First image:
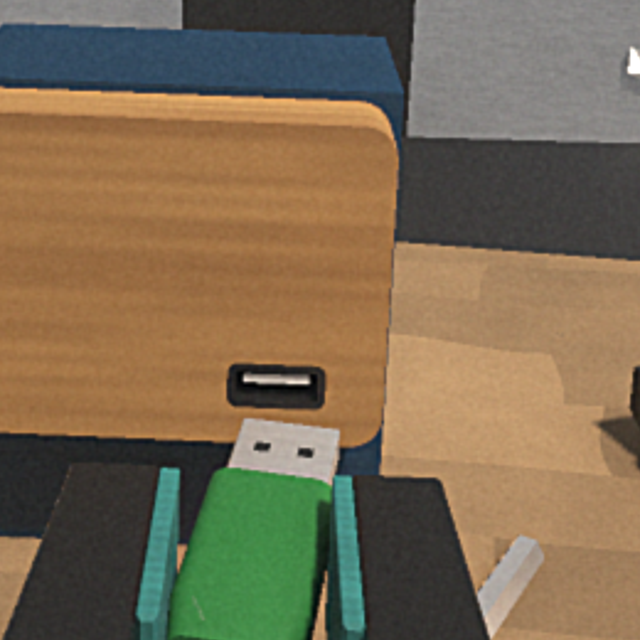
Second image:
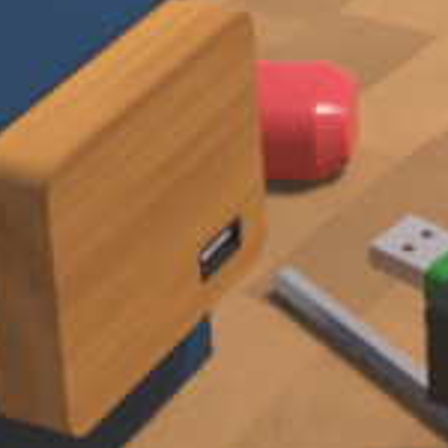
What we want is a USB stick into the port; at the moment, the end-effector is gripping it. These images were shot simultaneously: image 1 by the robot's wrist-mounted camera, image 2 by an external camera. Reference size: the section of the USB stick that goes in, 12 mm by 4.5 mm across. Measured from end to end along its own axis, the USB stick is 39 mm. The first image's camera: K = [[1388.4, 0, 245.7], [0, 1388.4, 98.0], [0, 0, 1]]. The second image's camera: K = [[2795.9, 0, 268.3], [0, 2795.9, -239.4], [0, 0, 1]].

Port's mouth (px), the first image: [276, 386]
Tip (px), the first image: [291, 437]
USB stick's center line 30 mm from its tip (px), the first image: [244, 605]
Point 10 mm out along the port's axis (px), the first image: [275, 418]
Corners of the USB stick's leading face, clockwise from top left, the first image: [243, 416], [339, 428], [338, 459], [243, 446]
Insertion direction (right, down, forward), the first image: [0.03, -0.25, 0.97]
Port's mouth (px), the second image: [220, 249]
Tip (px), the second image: [389, 239]
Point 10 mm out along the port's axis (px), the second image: [271, 261]
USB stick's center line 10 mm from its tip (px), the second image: [437, 262]
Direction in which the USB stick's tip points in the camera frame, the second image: [-0.78, -0.30, 0.54]
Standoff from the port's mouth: 32.2 mm
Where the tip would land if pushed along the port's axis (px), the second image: [222, 199]
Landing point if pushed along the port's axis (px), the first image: [290, 331]

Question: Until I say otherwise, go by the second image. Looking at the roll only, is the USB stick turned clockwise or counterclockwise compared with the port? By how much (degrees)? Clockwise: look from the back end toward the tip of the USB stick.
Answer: 0 deg

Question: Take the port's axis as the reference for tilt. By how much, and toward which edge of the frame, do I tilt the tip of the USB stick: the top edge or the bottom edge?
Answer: 11° toward the bottom edge

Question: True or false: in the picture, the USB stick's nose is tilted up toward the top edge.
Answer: True

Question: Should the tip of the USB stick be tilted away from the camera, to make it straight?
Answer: No

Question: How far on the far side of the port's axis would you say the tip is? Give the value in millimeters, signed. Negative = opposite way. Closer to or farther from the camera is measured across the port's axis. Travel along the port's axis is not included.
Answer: -3.7

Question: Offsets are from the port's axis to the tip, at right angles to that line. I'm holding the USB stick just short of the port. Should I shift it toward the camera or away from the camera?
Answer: I should shift it away from the camera.

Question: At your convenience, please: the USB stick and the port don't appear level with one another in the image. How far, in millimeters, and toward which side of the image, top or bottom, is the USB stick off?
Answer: Toward the top, 8.3 mm

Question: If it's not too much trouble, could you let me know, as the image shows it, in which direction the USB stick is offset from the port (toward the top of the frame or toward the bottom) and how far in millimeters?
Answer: Toward the top of the frame, 8.3 mm

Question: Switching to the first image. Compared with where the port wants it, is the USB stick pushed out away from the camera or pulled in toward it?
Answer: Pulled in
